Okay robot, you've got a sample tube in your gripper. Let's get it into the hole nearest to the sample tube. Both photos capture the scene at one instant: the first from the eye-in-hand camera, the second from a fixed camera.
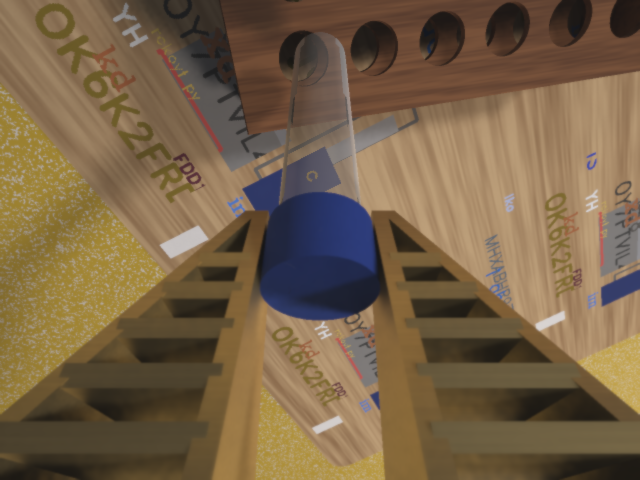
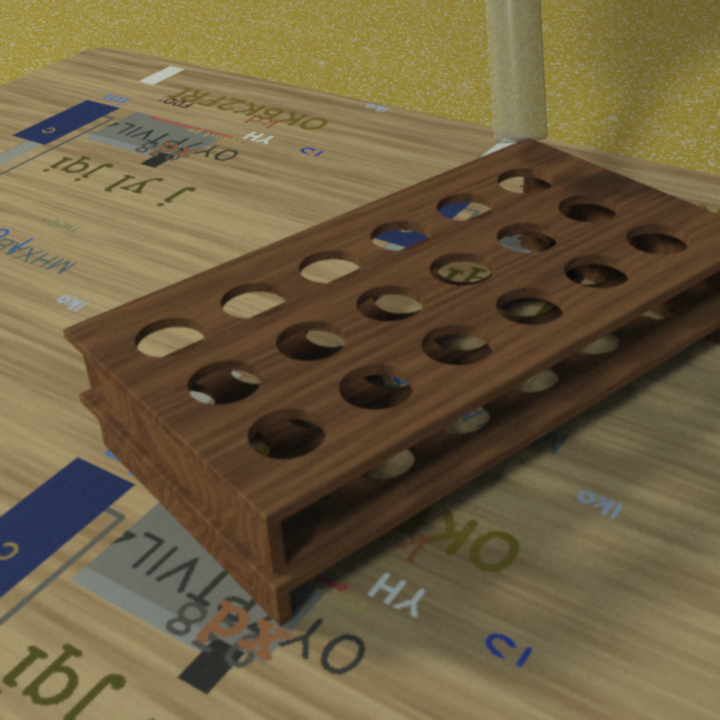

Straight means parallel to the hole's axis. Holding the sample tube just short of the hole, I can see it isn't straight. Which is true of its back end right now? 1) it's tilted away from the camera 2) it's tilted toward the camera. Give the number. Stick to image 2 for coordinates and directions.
1

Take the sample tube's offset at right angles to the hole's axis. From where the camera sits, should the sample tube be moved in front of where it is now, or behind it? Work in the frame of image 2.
behind

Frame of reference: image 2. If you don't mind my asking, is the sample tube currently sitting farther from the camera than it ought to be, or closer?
closer

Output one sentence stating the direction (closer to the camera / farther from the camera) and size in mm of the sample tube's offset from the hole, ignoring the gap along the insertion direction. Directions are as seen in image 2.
The sample tube is 2.2 mm closer to the camera.

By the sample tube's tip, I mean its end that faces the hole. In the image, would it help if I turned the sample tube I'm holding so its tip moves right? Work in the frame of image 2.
No

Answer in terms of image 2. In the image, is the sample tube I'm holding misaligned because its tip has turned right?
Yes

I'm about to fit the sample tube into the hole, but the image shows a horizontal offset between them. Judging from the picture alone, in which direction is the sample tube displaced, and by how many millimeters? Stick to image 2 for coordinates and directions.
Left, 1.7 mm.
